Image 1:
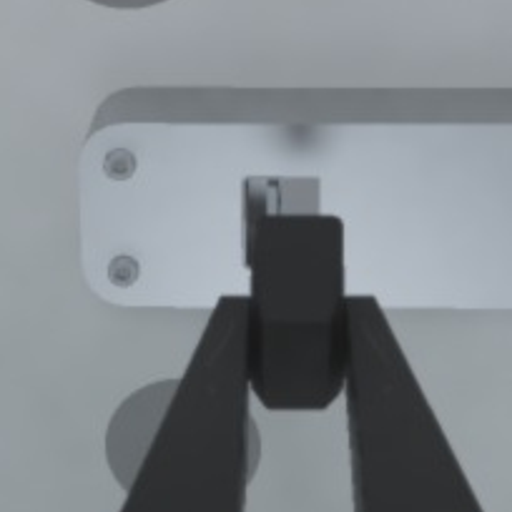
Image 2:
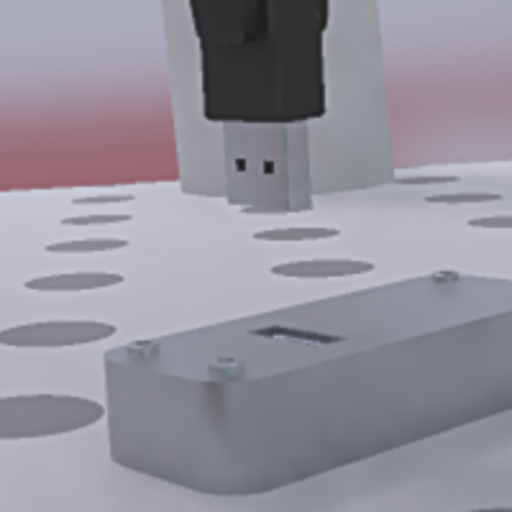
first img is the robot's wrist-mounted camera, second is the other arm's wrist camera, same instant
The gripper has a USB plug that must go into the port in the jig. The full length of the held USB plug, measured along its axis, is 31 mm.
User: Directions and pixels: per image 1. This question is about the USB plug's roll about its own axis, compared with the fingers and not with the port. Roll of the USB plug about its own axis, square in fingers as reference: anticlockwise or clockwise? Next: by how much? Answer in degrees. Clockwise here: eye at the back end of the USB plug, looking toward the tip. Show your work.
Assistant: Across its tip, its midline runs from [282, 221] to [319, 222]
Square in the fingers, that would run from [282, 221] to [319, 222]
So it's rolled about 0°
Answer: 0°
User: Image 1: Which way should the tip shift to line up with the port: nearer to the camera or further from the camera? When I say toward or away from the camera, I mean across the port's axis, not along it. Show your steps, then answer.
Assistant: Image 1: tip at [301, 222], port at [265, 223]
Image 2: tip at [268, 205], port at [295, 335]
Let g be the gap along the axis, d the offset away from image 1's camera, and s the offset to the right in image 1
s ≈ 4.5 mm
In image 1 it looks -0.4 mm out along the axis: 0.44 g + 0.9 d - 0.02 s = -0.4
In image 2 it looks 17.8 mm out along the axis: 0.98 g - 0.15 d + 0.15 s = 17.8
Solving: g = 16.2 mm, d = -8.3 mm
Answer: Further
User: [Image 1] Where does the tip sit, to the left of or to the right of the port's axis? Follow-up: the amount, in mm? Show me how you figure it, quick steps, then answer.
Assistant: Tip at [301, 222], port at [265, 223]
Gap along the axis ≈ 16.2 mm
Pushed straight in, it lands at [300, 166]
Its miss has a component of 34.4 px to the right
Scale that way ≈ 7.66 px/mm
Offset = 34.4 / 7.66 = 4.5 mm
Answer: Right, 4.5 mm
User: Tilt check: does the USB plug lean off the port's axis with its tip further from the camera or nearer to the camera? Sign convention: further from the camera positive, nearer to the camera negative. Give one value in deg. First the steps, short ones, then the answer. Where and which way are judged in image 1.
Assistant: If it were straight, the USB plug would be seen about 26° from end-on
It's seen about 27° from end-on
Its back end leans 27 - 26 = 1° further from the camera, so its tip points nearer to the camera
Answer: -1
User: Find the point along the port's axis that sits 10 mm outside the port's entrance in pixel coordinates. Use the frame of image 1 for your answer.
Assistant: [263, 258]
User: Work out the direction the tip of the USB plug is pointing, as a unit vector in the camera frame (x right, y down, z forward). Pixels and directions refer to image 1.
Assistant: [0.03, -0.32, 0.95]
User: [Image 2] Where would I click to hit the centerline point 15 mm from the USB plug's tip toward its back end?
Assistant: [262, 96]
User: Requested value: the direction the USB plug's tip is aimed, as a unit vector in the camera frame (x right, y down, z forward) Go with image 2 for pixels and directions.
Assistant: [0.07, 0.99, 0.08]
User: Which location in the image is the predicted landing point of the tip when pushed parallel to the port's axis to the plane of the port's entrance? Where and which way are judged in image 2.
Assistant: [276, 322]
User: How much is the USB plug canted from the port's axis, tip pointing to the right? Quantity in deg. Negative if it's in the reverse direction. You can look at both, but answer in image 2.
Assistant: -1
